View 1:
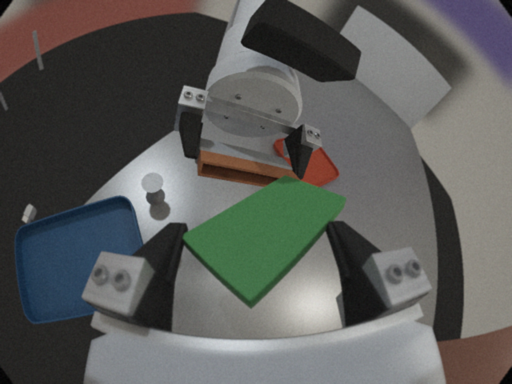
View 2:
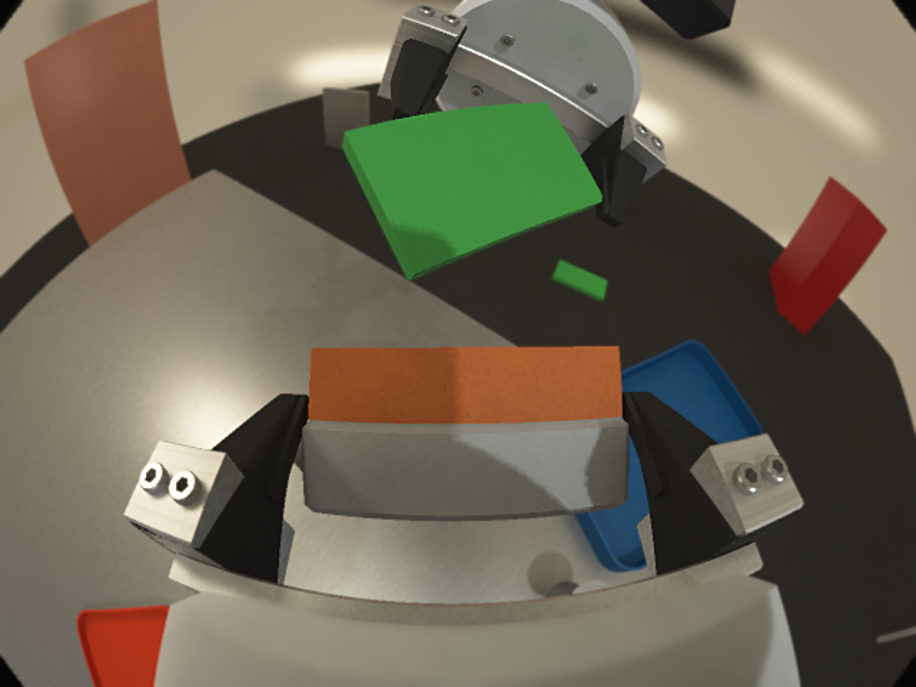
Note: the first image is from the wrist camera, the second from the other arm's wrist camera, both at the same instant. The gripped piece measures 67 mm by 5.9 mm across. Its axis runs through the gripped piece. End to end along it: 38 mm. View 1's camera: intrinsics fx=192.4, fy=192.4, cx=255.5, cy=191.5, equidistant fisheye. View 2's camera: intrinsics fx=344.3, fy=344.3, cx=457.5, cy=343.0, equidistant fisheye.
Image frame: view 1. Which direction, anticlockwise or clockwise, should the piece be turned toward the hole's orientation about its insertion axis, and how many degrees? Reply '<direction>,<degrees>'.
clockwise,21
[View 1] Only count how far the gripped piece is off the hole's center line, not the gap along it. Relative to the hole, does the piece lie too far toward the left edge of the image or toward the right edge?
It lies too far toward the left edge.
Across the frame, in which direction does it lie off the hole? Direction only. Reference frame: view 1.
left
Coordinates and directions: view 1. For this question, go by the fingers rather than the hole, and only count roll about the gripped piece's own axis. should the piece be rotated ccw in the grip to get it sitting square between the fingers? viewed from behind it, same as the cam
no
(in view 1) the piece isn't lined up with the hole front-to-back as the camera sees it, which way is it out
forward, toward the camera
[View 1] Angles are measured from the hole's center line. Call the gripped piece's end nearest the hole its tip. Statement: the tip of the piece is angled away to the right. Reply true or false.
false
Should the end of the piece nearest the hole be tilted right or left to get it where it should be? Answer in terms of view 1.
right
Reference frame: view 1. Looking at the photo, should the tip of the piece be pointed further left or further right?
It should be pointed further right.
